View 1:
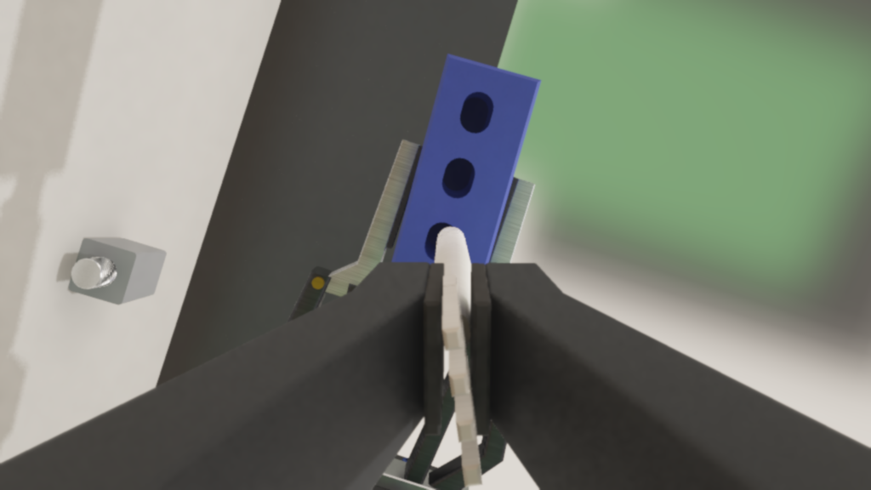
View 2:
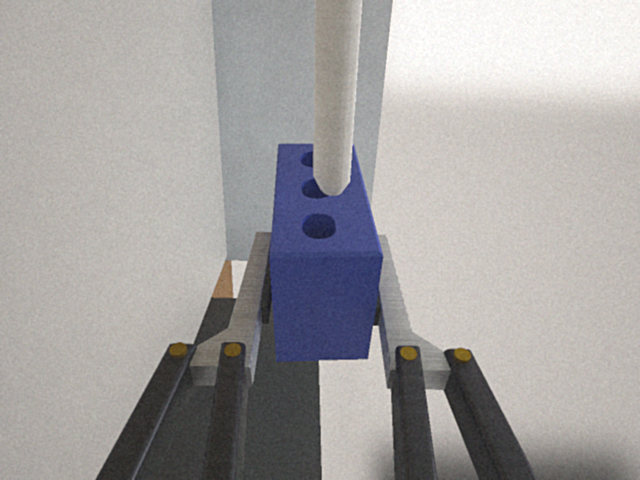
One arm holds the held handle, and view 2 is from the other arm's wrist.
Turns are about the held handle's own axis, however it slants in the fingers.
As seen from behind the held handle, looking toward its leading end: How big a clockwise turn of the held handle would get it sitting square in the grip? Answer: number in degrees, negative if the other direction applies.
8.3
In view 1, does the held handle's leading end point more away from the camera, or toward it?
away
